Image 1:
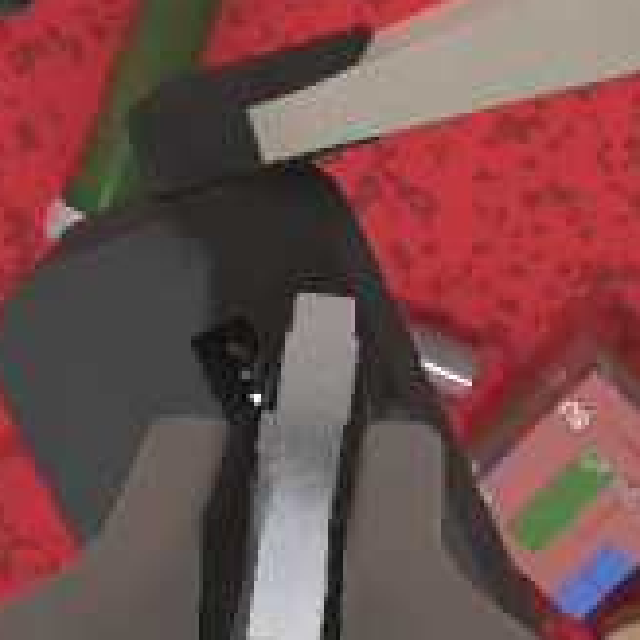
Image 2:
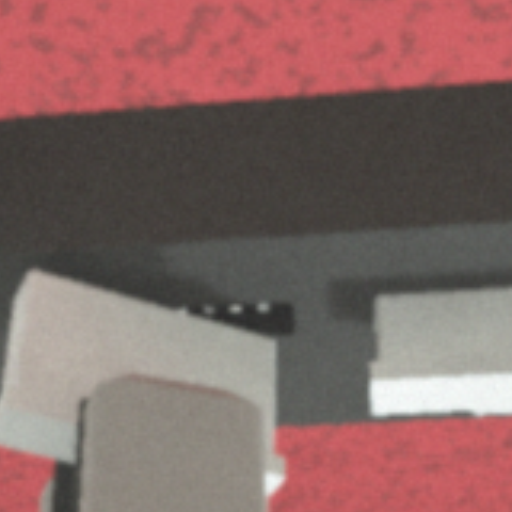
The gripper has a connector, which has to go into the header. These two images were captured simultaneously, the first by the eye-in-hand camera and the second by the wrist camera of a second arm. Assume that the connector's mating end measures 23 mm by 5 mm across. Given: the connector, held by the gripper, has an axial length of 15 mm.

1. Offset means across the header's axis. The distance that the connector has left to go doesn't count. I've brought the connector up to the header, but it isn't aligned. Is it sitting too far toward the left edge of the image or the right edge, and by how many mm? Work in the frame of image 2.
The left edge, 2.0 mm

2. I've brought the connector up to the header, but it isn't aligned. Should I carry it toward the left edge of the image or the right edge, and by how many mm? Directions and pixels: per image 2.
The right edge, 2.0 mm

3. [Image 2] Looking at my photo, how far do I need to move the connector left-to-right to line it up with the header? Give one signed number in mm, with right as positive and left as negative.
+2.0 mm

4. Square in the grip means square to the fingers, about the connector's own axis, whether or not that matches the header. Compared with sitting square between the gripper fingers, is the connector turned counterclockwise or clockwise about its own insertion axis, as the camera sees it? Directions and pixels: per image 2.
Clockwise

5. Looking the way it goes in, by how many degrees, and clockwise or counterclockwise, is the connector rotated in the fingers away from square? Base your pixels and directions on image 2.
It's rotated 5° clockwise away from square.

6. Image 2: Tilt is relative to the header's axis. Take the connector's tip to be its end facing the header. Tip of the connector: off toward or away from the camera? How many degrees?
Away, 3°

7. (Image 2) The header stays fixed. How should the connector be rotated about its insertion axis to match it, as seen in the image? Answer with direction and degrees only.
counterclockwise 31 degrees

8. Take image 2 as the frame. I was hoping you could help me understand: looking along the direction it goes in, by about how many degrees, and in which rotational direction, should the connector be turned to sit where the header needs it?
31° counterclockwise

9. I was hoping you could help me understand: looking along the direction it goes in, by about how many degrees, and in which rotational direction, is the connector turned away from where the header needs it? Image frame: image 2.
31° clockwise

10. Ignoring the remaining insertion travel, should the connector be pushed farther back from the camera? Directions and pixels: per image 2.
Yes.
